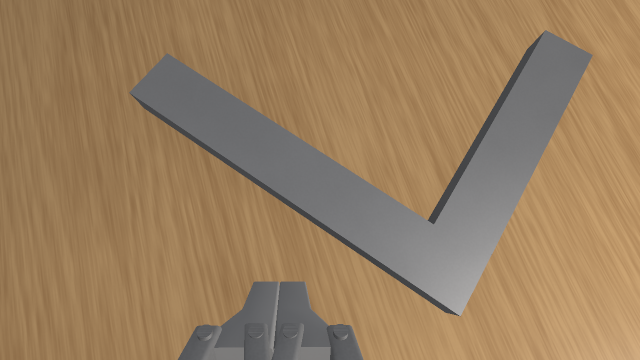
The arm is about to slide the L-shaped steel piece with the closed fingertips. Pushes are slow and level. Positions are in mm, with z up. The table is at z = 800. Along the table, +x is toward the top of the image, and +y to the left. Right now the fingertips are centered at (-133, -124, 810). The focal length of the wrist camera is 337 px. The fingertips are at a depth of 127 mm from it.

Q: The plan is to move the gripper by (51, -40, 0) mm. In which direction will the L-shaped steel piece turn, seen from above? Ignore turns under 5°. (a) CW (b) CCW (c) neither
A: c
